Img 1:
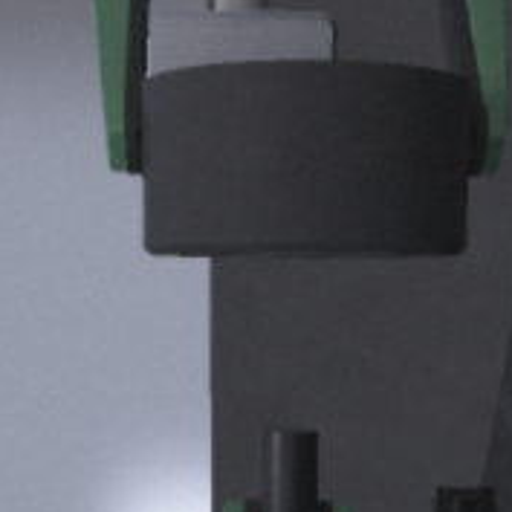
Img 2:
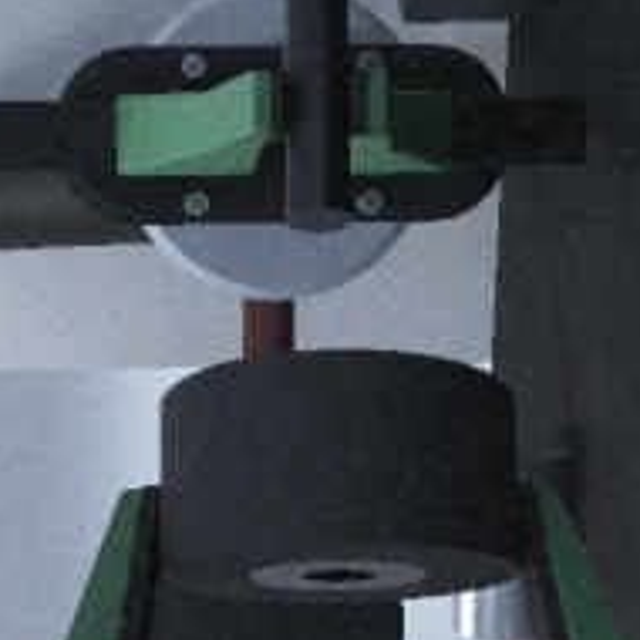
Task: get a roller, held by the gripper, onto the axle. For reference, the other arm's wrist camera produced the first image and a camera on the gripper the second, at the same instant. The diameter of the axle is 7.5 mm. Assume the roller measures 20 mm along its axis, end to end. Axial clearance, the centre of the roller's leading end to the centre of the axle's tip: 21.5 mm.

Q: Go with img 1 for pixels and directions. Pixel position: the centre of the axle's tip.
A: (288,429)

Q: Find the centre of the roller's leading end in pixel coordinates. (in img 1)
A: (304,255)

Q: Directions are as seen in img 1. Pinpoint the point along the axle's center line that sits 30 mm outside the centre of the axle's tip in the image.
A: (290,183)

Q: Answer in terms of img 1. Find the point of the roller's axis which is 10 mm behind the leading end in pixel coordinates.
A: (304,171)

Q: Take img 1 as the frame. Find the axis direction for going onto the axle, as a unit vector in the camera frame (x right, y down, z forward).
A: [0.00, 0.99, 0.16]

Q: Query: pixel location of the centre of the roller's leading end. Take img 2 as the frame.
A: (336,400)

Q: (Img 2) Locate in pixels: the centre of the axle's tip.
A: (318,220)

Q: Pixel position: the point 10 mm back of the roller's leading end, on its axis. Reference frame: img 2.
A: (337,487)

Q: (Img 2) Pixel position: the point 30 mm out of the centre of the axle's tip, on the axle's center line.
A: (321,475)

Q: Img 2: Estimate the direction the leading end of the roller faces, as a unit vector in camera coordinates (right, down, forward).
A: [0.00, -0.98, 0.21]

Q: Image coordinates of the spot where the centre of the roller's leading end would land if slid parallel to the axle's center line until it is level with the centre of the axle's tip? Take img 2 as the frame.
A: (334,220)

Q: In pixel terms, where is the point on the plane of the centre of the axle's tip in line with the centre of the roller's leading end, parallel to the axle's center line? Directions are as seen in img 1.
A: (302,429)

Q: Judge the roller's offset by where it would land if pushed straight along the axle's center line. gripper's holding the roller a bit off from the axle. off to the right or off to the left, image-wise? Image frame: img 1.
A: to the right
